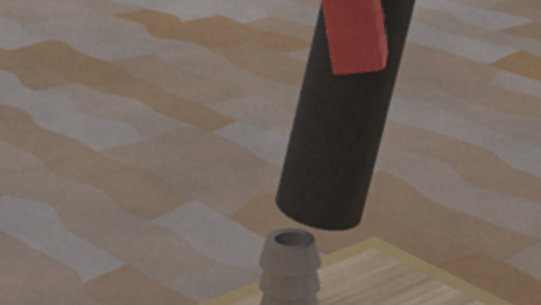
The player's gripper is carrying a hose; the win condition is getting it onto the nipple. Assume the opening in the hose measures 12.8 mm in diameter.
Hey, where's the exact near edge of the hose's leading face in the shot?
(318, 229)

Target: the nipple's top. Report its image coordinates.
(290, 239)

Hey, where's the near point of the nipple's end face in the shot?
(289, 250)

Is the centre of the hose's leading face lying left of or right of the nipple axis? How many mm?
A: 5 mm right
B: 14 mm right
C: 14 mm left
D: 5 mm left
A

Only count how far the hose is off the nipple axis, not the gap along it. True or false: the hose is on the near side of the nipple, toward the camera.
False

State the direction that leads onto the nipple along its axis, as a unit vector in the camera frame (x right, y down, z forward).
[0.00, 0.98, 0.21]

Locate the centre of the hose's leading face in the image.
(318, 210)

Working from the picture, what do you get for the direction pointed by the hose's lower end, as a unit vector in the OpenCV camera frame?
[-0.21, 0.95, 0.22]

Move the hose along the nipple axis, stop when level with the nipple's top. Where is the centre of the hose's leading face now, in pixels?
(317, 228)
